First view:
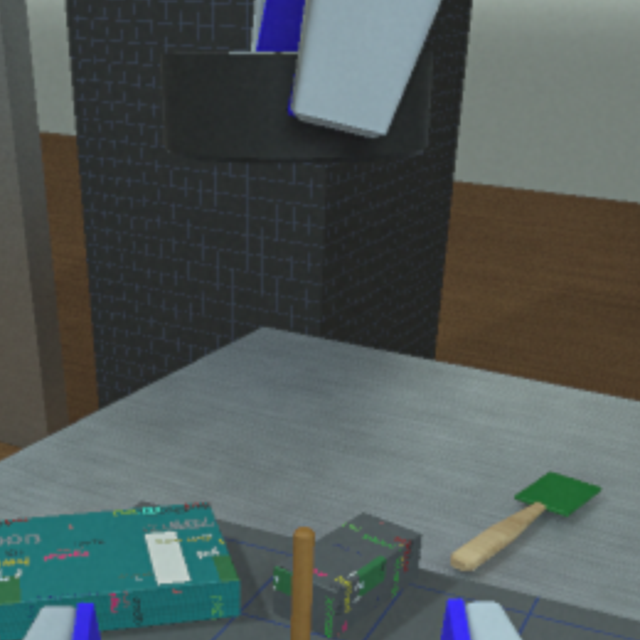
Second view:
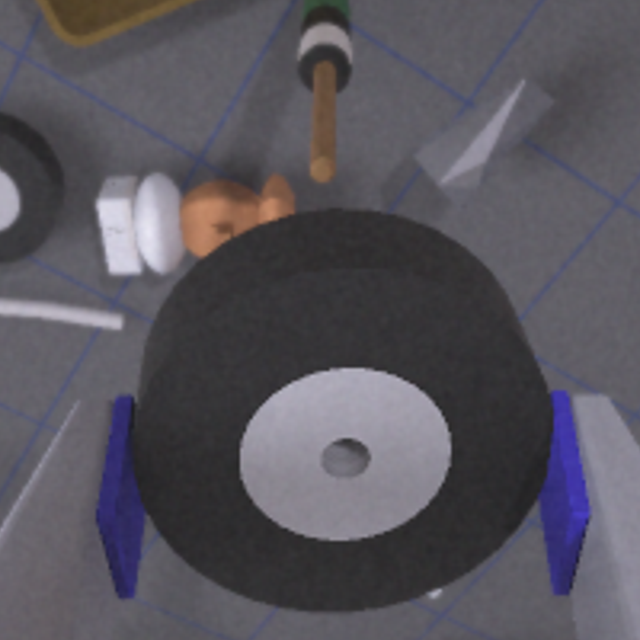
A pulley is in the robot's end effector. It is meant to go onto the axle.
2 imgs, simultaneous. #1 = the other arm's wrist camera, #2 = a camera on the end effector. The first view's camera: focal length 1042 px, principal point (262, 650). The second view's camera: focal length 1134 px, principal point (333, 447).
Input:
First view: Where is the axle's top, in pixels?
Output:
(304, 529)
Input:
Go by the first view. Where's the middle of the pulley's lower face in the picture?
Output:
(295, 151)
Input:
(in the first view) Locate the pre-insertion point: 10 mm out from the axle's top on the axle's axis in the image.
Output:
(306, 483)
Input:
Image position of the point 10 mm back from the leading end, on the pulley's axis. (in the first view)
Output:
(296, 81)
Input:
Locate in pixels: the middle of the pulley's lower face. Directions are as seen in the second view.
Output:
(334, 385)
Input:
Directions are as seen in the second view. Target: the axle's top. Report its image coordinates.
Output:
(323, 171)
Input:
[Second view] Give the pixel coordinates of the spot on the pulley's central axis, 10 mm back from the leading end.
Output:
(342, 436)
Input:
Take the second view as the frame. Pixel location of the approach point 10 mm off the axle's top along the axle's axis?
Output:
(322, 197)
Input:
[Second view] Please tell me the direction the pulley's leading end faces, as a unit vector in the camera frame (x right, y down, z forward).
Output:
[-0.08, -0.58, 0.81]
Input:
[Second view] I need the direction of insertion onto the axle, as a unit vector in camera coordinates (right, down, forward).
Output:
[0.00, -0.59, 0.81]
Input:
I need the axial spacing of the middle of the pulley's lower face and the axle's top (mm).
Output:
69.0 mm
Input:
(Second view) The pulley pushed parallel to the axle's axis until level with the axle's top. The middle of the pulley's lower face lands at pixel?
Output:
(334, 151)
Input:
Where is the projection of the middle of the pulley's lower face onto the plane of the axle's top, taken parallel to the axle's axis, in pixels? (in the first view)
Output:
(286, 525)
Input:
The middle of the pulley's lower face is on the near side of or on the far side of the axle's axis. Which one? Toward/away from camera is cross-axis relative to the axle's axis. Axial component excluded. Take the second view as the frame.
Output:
Near side
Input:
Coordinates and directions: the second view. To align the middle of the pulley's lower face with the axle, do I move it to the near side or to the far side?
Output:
Far side
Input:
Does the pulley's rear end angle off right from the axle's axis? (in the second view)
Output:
Yes
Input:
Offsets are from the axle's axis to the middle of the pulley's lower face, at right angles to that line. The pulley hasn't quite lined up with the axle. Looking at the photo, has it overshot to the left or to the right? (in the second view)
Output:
It has overshot to the right.
